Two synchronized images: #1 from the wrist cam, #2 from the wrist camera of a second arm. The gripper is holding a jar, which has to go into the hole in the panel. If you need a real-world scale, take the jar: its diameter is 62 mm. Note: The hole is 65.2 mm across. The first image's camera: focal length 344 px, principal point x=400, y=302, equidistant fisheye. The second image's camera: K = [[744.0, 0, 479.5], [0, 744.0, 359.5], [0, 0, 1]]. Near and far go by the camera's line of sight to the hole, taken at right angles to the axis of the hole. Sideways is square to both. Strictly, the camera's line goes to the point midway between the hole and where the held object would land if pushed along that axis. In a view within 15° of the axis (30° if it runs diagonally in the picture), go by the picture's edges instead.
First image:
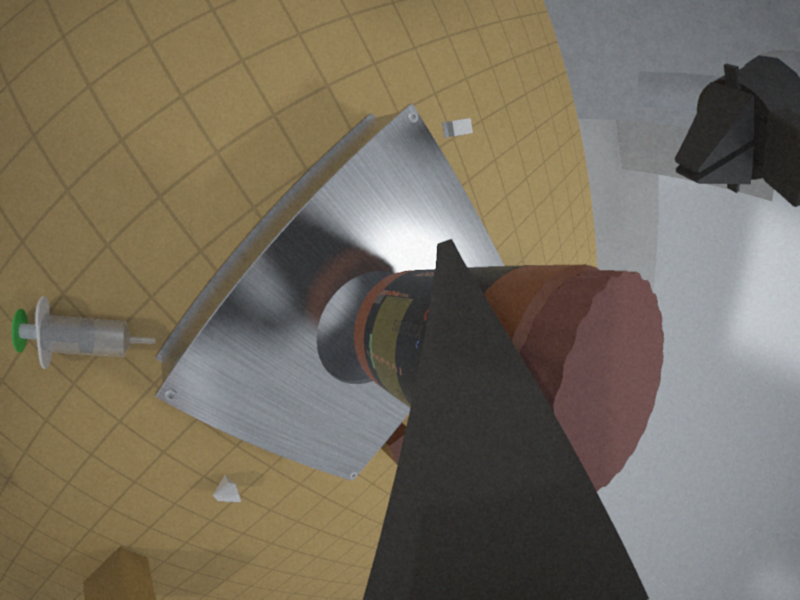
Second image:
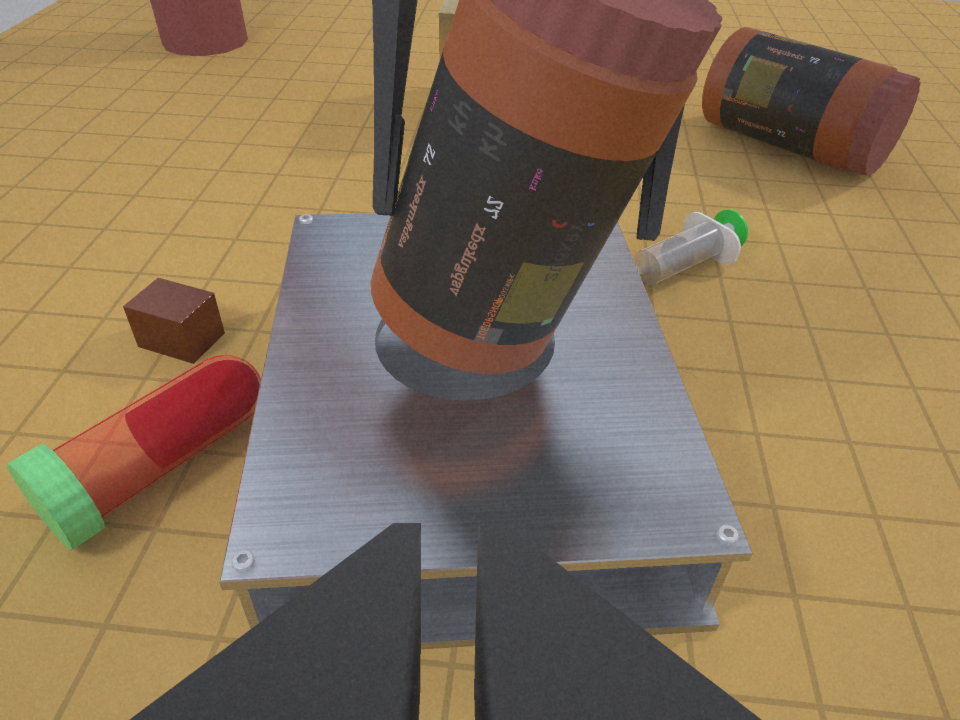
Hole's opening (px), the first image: x=372, y=330
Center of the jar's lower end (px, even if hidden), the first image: x=412, y=332
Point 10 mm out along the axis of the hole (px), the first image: x=383, y=337
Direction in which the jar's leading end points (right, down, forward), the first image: [-0.44, -0.06, 0.90]
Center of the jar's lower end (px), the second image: x=460, y=308
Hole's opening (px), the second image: x=465, y=337
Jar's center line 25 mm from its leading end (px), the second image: x=486, y=250
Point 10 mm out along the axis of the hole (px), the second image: x=465, y=315
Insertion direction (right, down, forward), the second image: [-0.02, 0.75, 0.67]
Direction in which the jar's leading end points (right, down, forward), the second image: [-0.33, 0.67, 0.66]
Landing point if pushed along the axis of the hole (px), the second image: x=460, y=356
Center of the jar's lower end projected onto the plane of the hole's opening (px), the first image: x=387, y=317
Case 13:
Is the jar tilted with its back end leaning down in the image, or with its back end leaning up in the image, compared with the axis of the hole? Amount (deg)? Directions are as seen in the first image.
6° up
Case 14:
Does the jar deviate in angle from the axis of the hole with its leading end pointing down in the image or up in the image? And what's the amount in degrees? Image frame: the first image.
6° down
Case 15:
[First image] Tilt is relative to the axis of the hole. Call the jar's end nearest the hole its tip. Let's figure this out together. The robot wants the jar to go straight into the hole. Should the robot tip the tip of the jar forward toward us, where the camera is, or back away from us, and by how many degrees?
Forward toward us, 17 degrees.
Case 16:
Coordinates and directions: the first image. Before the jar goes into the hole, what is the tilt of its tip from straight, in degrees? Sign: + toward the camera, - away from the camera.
-17°
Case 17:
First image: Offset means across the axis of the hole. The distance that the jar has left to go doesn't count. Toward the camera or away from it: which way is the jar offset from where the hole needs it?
Away
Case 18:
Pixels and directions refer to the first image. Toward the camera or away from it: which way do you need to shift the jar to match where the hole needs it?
Toward
